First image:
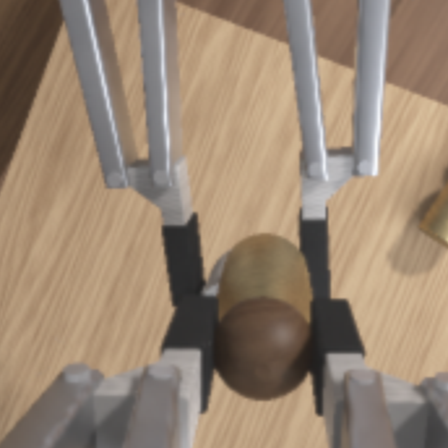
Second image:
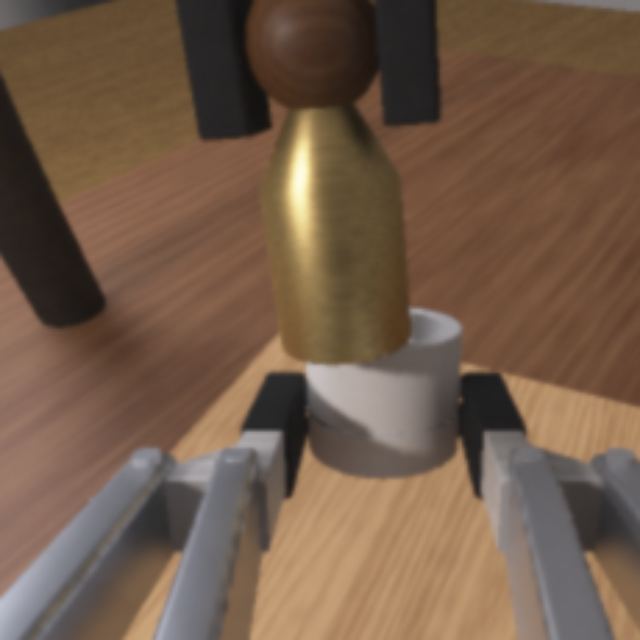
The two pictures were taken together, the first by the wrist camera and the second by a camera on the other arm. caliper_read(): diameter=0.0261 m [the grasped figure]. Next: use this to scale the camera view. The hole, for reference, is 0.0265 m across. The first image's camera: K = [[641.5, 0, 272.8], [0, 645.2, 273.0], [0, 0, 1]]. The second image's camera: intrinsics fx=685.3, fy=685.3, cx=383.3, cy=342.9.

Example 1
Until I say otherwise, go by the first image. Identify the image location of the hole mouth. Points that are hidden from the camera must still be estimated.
(247, 326)

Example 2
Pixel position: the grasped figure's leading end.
(265, 274)

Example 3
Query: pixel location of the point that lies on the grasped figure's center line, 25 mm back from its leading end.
(264, 302)

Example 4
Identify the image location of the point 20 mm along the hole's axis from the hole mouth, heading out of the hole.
(240, 357)

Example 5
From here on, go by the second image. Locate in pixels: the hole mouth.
(383, 325)

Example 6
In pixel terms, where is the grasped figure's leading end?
(347, 339)

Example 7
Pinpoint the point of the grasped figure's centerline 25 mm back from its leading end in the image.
(333, 215)

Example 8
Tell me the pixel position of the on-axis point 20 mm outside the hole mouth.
(383, 237)

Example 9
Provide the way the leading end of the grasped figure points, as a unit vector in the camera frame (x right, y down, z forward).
[0.08, 0.92, 0.37]

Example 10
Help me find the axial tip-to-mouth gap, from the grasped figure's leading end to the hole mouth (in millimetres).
2.4

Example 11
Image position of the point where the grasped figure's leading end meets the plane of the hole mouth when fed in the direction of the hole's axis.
(347, 350)

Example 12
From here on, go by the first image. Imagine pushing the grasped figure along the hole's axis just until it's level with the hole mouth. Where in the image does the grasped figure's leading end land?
(265, 271)

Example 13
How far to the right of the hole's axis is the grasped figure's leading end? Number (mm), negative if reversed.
1.8

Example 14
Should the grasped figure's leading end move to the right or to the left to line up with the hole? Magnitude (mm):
1.8 mm left

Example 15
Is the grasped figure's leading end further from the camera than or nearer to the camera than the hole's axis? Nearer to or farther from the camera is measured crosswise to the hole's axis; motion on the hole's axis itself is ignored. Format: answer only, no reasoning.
nearer

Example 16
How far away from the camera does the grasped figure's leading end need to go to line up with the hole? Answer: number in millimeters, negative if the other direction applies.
20.1

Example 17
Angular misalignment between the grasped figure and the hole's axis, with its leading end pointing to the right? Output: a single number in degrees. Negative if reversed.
-3

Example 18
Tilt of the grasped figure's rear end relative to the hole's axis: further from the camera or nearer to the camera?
nearer

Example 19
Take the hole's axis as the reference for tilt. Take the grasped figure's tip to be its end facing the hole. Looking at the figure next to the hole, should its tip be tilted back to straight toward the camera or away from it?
Its tip should be tilted back toward the camera.
